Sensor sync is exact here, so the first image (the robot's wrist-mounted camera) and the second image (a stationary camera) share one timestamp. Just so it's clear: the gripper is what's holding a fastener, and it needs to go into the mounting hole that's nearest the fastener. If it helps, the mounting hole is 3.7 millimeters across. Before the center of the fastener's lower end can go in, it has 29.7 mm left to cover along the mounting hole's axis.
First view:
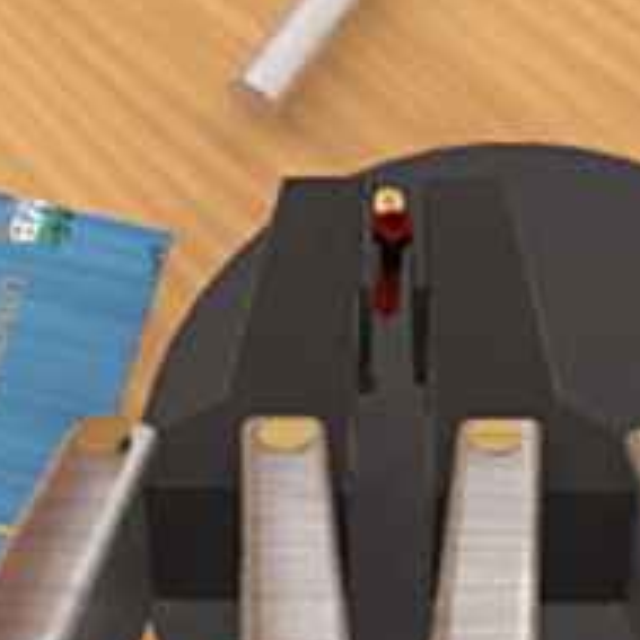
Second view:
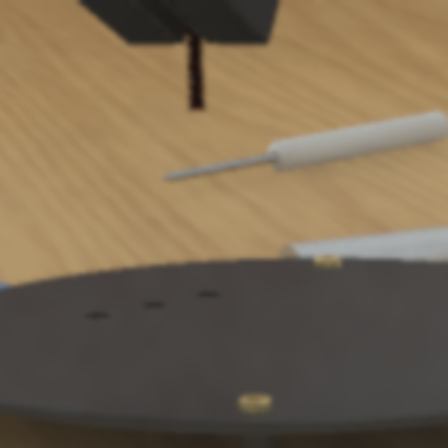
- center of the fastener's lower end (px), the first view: (386, 308)
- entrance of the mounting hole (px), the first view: (364, 383)
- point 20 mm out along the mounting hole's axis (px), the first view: (371, 323)
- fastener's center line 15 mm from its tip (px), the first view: (391, 245)
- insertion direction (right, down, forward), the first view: [-0.08, 0.49, 0.87]
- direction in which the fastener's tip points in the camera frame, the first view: [-0.06, 0.54, 0.84]
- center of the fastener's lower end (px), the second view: (197, 110)
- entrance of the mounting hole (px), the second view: (208, 294)
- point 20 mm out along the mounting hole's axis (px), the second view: (202, 169)
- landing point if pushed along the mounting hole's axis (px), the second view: (207, 298)
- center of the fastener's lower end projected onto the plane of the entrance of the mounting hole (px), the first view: (373, 399)
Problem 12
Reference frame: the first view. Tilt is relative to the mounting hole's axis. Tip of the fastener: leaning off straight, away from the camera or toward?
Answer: Toward
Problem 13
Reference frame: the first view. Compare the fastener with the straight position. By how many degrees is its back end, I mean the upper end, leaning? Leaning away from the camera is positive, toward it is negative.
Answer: +3°
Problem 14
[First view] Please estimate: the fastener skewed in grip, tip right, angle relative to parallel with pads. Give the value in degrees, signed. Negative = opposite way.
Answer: -2
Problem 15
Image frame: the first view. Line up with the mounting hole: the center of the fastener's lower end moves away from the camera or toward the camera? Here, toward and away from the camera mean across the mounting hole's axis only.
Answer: away
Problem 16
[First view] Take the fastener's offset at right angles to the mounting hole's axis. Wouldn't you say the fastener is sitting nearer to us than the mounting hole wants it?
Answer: Yes
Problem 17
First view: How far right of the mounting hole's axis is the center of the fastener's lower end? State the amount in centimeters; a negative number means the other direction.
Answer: 0.17
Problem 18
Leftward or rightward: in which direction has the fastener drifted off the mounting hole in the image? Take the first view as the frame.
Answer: Rightward
